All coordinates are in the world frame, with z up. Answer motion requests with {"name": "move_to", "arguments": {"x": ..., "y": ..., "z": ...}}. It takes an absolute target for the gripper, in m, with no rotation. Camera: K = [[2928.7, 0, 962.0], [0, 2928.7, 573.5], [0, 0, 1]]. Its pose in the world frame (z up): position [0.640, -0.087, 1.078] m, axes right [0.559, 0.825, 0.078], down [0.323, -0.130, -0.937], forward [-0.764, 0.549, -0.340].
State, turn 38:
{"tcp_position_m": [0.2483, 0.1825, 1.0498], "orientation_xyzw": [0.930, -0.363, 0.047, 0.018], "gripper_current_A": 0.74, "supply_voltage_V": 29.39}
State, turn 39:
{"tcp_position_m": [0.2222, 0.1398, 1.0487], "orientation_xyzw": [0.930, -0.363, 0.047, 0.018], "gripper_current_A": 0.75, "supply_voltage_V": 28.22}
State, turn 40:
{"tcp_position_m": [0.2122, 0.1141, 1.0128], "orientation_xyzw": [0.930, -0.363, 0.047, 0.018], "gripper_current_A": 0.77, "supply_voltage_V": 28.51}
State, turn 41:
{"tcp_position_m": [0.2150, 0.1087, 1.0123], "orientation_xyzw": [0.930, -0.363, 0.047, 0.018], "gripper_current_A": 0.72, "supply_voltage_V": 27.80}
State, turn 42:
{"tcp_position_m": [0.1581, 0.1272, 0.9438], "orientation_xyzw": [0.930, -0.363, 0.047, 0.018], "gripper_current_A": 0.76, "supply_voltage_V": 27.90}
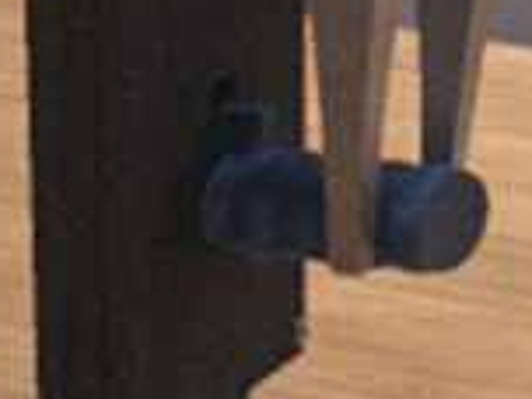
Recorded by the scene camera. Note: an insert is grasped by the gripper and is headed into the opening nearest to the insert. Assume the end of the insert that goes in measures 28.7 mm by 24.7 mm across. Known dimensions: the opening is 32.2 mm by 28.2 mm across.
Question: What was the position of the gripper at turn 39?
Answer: [0.2222, 0.1398, 1.0487]
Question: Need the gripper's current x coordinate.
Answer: 0.1581 m
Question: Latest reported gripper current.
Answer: 0.76 A
